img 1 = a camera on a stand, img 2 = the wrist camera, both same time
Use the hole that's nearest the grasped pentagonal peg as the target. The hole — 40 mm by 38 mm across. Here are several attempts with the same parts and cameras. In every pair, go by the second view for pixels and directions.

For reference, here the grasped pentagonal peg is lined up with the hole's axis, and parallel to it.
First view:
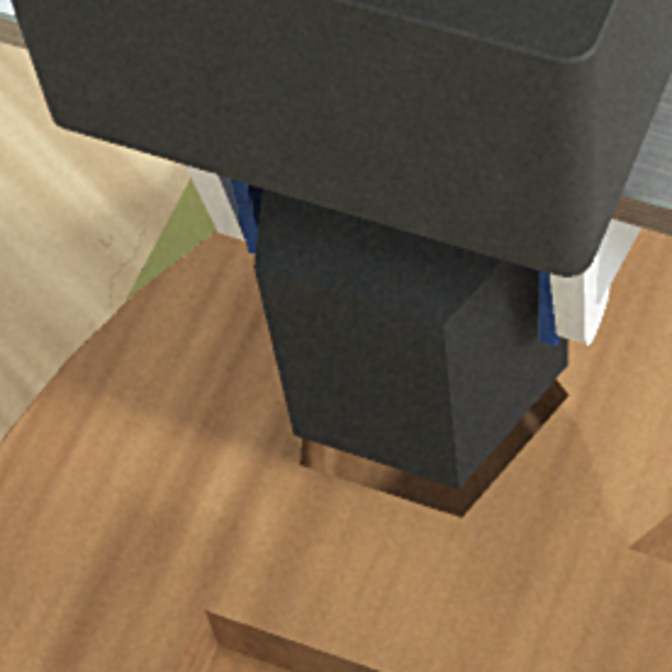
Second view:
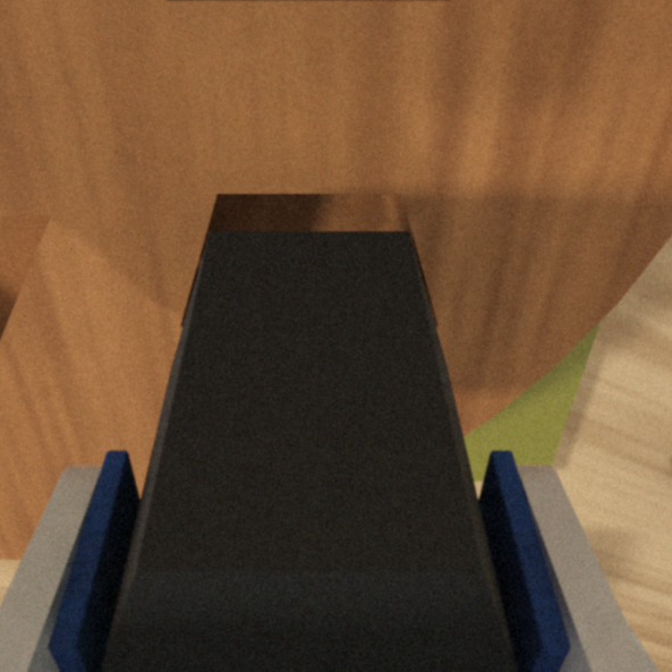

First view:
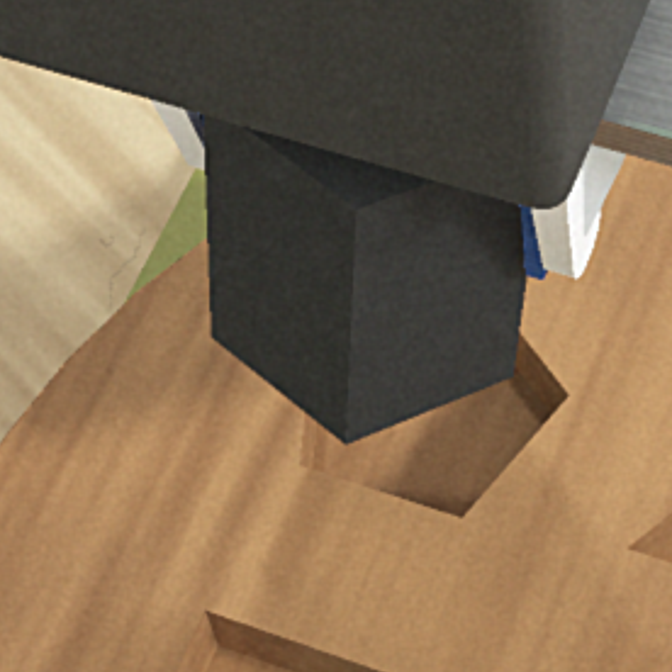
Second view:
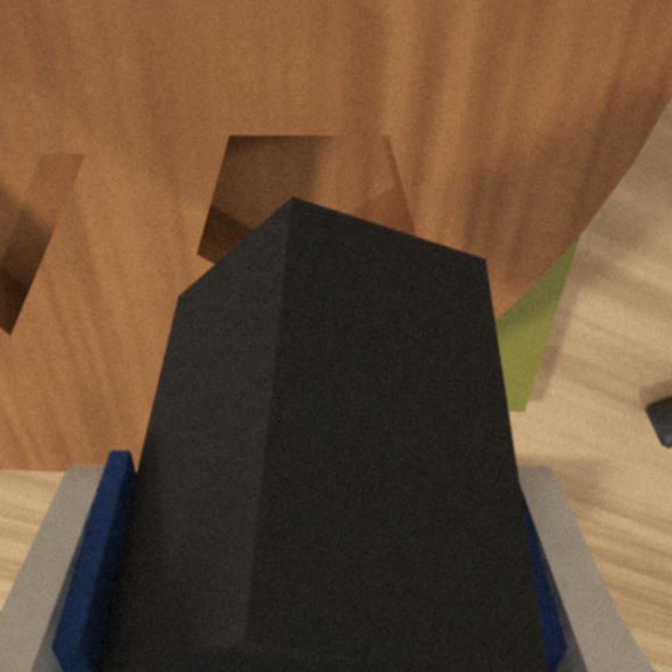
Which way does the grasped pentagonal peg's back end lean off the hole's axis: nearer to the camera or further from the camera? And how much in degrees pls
Further, 10.6°

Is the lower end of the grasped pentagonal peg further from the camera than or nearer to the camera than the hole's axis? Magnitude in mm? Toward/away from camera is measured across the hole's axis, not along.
Nearer, 6.0 mm
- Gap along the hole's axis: 27.7 mm

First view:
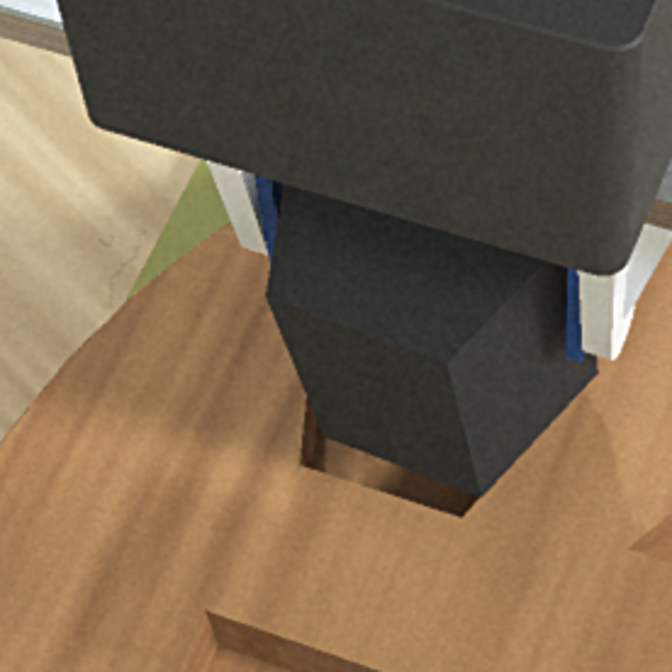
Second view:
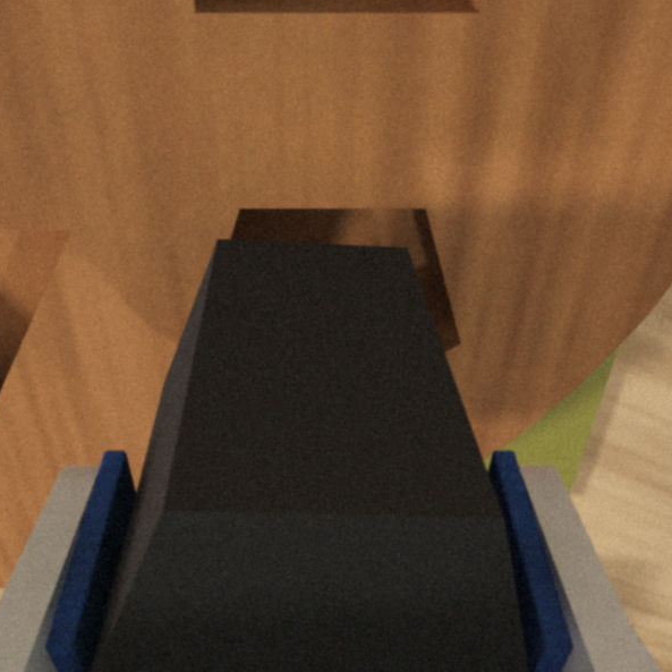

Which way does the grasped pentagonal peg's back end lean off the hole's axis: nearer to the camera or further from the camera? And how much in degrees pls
Nearer, 5.4°

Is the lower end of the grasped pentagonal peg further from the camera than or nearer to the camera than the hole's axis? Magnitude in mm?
Further, 2.2 mm
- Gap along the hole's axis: 6.3 mm

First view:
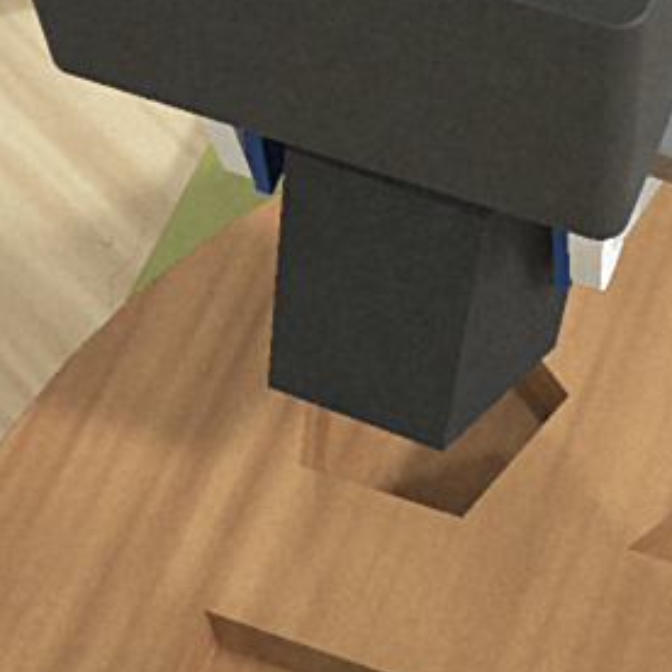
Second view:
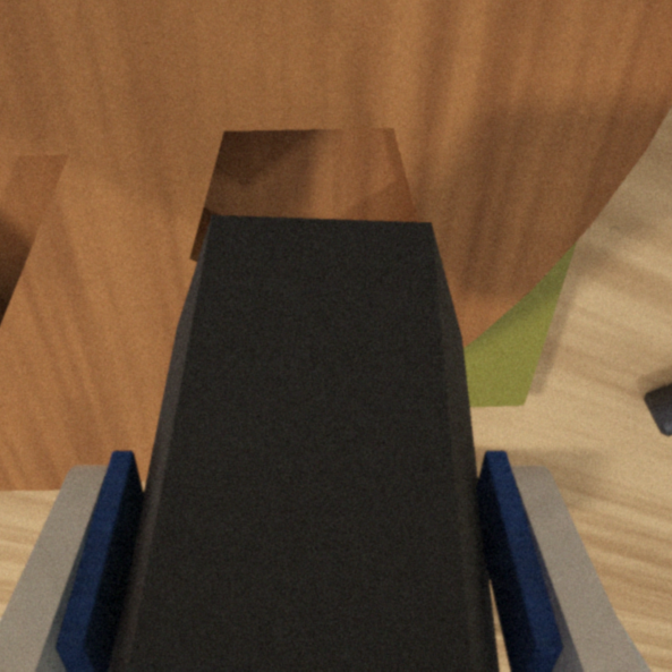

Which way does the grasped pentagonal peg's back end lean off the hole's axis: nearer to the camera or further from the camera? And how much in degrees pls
Further, 12.2°

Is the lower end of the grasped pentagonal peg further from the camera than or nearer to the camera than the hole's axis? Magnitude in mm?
Nearer, 3.5 mm
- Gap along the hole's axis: 23.0 mm

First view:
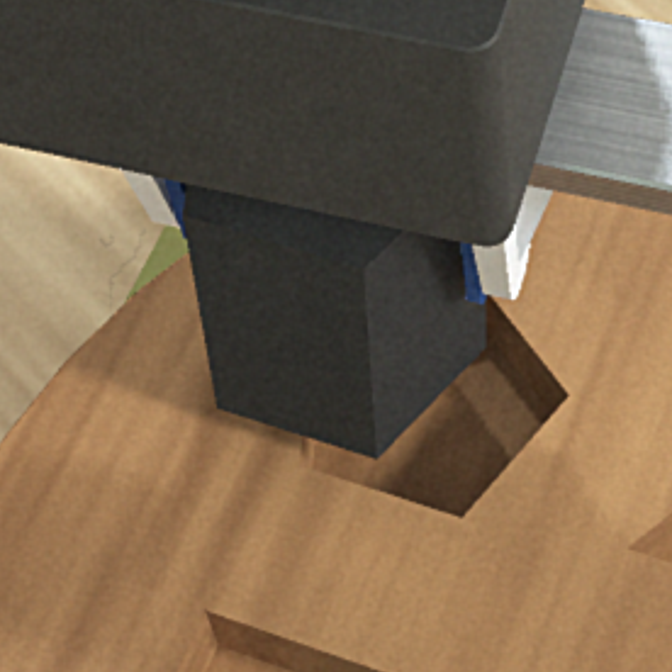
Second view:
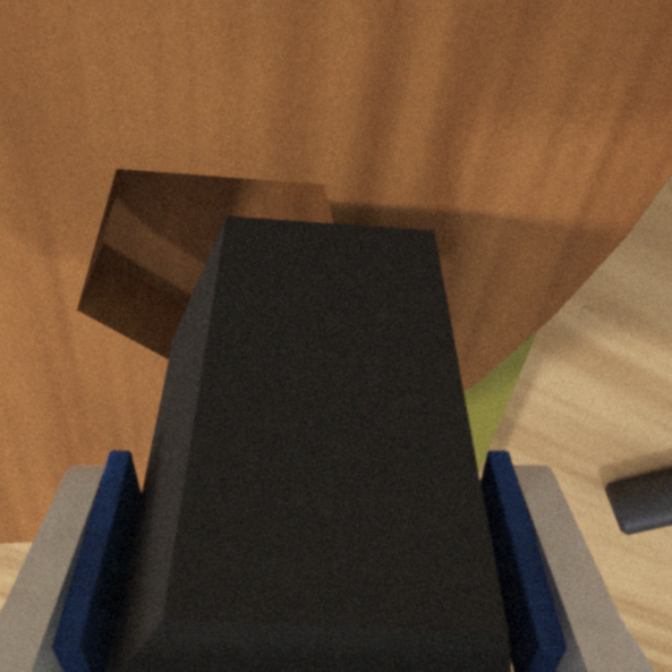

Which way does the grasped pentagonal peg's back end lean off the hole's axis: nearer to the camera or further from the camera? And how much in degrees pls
Further, 5.7°

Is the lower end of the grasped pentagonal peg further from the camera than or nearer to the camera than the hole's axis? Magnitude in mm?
Further, 2.1 mm
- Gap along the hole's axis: 2.8 mm

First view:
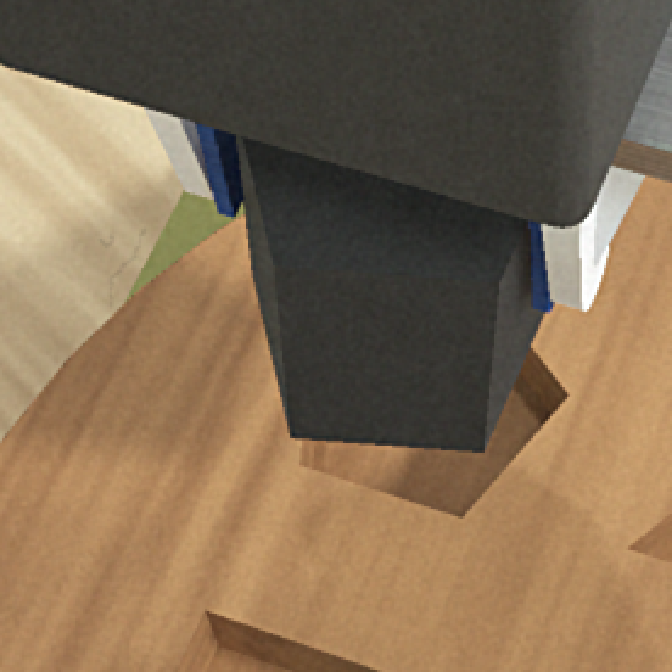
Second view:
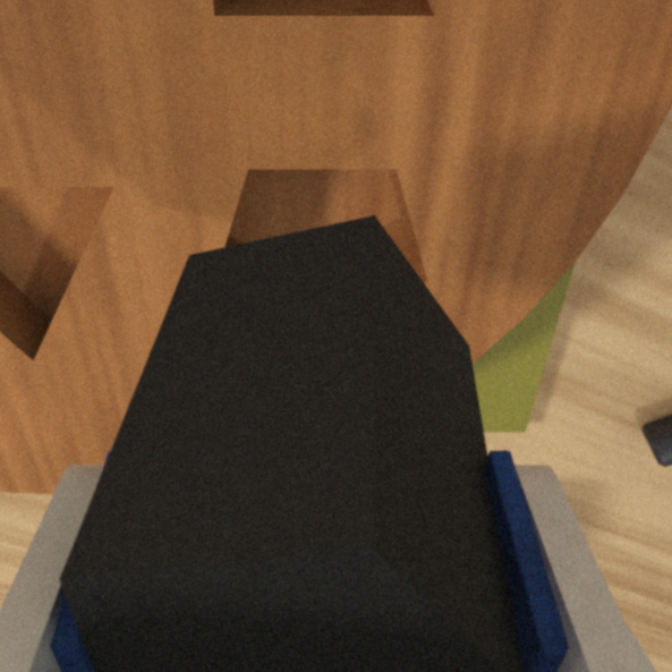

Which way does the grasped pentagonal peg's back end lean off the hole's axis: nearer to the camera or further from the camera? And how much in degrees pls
Nearer, 0.8°

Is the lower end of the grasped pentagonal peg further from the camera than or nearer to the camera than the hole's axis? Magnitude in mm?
Nearer, 7.4 mm
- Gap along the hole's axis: 30.2 mm
